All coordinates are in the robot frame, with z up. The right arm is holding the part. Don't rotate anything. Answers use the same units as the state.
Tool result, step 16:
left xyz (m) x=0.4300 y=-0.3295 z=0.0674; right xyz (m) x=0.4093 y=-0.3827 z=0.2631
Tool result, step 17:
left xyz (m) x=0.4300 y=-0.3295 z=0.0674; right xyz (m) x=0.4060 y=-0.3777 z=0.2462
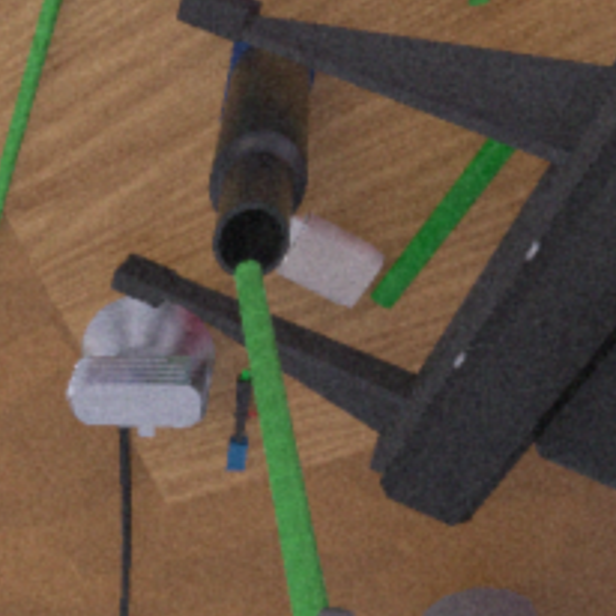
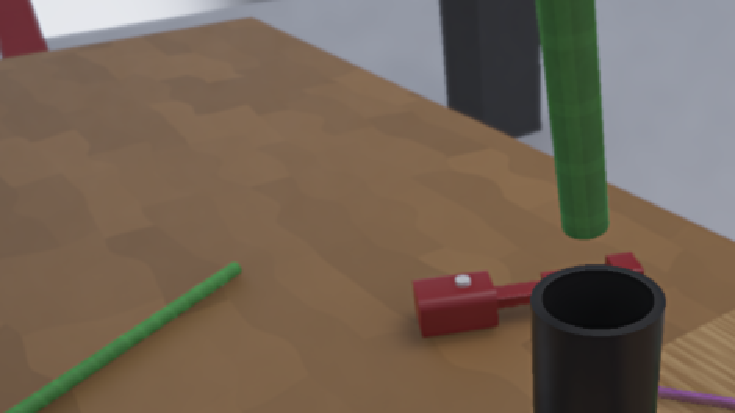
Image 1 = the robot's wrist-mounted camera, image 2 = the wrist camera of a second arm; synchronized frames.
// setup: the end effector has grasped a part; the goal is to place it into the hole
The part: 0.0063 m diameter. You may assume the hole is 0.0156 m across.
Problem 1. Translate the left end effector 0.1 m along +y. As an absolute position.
x=0.4300 y=-0.2295 z=0.0674

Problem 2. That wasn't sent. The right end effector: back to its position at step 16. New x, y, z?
x=0.4093 y=-0.3827 z=0.2631
